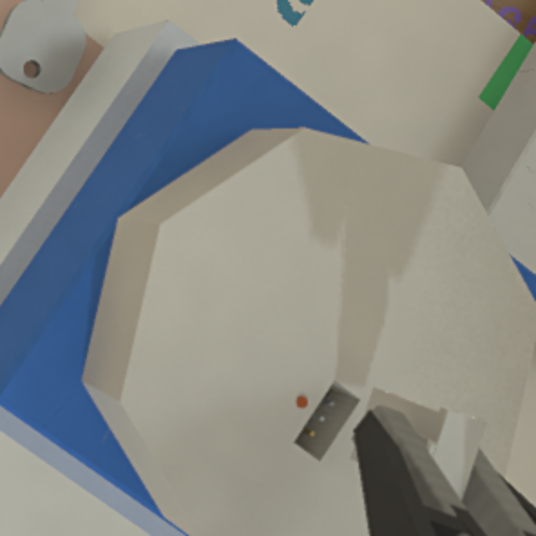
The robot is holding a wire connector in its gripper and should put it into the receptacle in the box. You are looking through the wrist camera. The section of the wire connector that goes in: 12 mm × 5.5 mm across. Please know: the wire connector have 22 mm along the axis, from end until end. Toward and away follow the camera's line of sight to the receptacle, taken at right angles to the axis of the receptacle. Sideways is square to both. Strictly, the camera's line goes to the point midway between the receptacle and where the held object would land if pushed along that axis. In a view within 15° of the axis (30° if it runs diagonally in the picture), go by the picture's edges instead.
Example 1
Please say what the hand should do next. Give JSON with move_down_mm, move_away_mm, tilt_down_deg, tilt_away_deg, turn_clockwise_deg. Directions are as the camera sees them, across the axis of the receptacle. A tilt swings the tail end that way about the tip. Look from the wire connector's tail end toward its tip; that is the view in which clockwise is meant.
{"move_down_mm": 2.0, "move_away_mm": -4.0, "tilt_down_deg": -2, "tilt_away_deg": 5, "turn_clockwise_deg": 18}
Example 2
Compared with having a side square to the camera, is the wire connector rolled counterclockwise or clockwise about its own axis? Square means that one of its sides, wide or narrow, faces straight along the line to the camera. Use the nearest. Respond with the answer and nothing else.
counterclockwise
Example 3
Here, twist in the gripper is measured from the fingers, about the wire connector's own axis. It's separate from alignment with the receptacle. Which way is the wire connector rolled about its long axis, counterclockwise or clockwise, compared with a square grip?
counterclockwise
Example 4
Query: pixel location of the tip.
(376, 427)
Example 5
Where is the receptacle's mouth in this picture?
(327, 420)
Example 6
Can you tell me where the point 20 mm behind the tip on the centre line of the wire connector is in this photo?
(446, 458)
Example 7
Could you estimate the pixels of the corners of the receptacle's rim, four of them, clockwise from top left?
(334, 380), (360, 399), (320, 461), (293, 442)
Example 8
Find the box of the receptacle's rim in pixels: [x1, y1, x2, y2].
[293, 380, 360, 461]
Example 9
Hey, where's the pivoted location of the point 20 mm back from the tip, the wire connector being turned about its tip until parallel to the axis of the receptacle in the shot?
(458, 459)
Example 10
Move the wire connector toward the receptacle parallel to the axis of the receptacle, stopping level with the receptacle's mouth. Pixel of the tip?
(352, 417)
